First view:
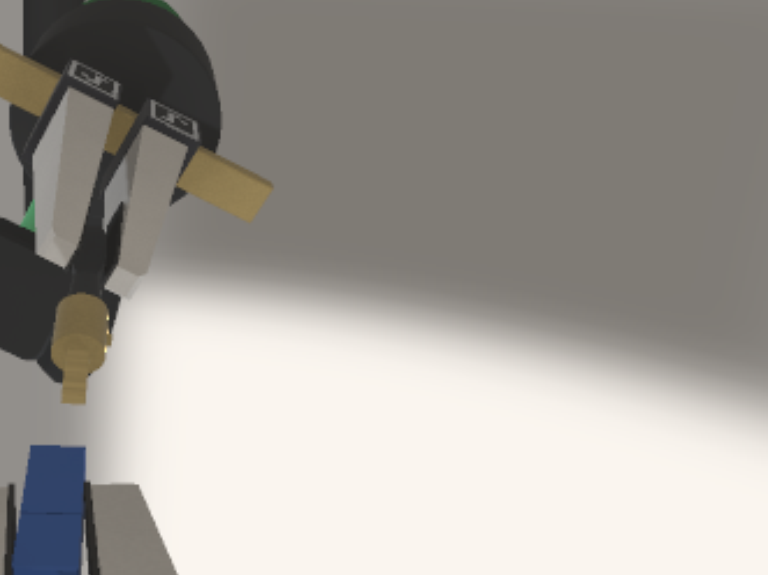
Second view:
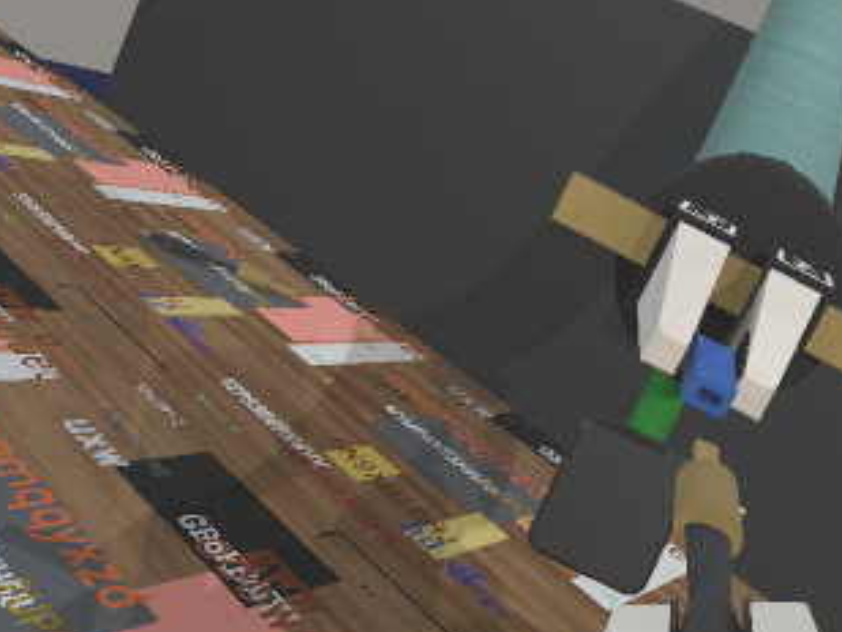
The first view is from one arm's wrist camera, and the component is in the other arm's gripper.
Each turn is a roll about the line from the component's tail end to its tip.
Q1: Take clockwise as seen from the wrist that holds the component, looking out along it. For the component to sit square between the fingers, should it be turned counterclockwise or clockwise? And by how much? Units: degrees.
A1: counterclockwise, 24 degrees
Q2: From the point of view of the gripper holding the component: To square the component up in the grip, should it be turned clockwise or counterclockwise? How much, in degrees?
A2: counterclockwise, 24 degrees
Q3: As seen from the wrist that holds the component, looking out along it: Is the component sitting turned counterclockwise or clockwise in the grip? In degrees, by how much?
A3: clockwise, 24 degrees
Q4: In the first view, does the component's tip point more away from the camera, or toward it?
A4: toward
